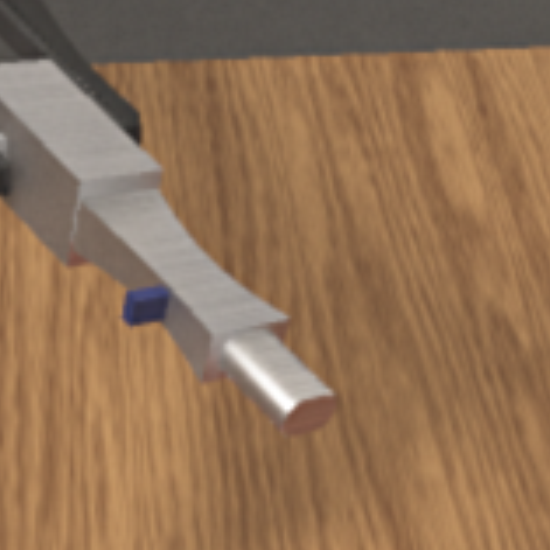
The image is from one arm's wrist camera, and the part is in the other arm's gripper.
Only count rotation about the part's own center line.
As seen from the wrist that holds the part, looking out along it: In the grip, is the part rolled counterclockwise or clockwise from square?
Counterclockwise

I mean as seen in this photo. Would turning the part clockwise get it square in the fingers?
No

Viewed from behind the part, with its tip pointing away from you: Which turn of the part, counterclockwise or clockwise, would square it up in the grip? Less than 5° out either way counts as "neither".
Clockwise

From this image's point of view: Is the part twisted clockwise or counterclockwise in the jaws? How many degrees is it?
Clockwise, 12°
